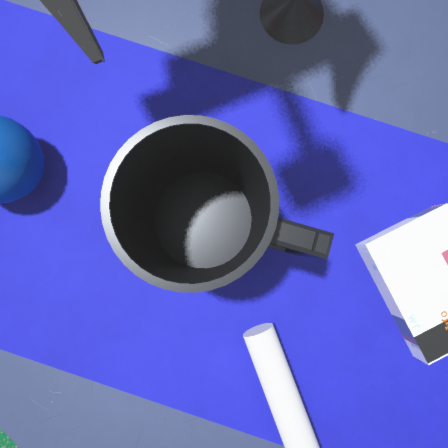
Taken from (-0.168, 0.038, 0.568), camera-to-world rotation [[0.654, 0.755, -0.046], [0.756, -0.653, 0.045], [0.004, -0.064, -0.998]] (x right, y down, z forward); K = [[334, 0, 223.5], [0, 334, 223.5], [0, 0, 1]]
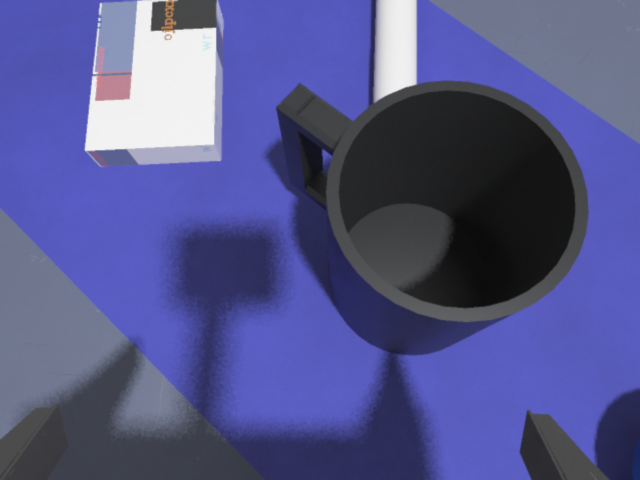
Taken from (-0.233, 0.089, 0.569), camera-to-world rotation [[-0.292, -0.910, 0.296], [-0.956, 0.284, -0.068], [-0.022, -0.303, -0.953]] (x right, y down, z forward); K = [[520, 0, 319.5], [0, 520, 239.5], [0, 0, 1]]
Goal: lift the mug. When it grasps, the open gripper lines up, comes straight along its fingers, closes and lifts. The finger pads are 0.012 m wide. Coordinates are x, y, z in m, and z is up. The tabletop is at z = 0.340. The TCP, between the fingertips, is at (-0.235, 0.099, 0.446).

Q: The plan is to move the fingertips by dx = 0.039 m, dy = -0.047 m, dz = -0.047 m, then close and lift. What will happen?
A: It's held firmly, and lifts cleanly.

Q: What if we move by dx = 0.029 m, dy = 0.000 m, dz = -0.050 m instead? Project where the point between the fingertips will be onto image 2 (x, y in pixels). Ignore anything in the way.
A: (278, 333)

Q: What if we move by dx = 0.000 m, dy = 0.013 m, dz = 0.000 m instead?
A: (234, 446)

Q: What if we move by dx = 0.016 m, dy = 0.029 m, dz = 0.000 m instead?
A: (151, 397)

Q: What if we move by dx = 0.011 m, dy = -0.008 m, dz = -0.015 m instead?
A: (312, 374)
